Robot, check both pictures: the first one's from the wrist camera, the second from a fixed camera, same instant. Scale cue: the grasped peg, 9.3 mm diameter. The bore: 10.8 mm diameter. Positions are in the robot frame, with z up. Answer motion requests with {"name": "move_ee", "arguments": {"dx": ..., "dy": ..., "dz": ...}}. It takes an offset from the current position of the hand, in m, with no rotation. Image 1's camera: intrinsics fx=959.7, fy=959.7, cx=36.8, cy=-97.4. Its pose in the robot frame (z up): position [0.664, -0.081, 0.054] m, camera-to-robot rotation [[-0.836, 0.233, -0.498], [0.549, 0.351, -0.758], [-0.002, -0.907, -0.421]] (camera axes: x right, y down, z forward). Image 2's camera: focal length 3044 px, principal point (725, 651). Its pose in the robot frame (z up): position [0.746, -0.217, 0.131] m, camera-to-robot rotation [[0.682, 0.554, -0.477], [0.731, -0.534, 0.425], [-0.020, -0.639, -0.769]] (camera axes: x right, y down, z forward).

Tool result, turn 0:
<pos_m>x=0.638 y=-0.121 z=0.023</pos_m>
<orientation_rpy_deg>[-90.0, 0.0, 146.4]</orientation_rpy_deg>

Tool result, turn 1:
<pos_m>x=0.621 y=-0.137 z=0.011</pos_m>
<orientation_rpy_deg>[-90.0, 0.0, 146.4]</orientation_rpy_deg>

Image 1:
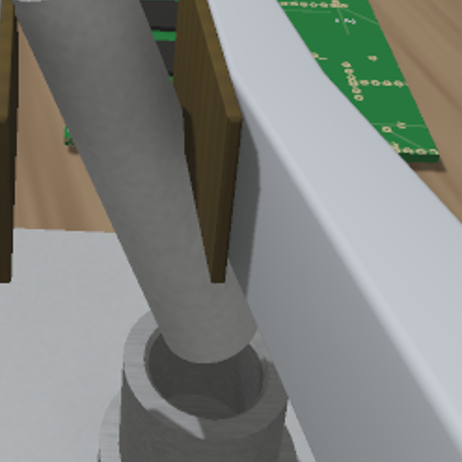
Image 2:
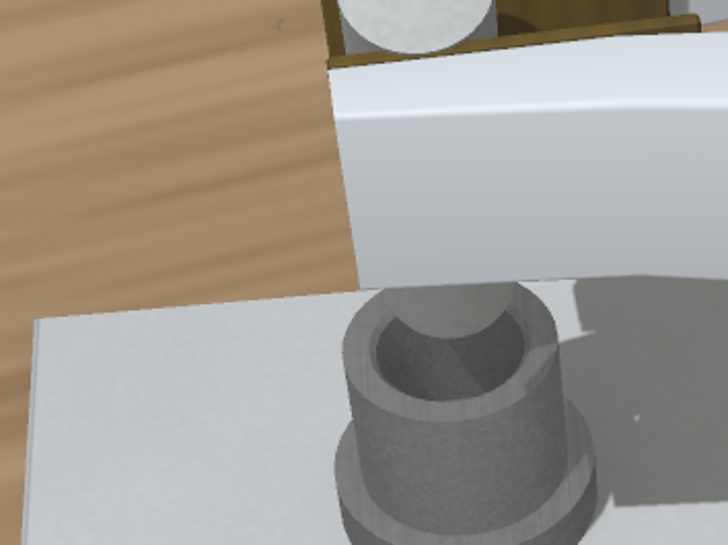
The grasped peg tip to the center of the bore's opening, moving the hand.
{"name": "move_ee", "arguments": {"dx": 0.000, "dy": 0.000, "dz": -0.006}}
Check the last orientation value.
[-90.0, 0.0, 146.4]
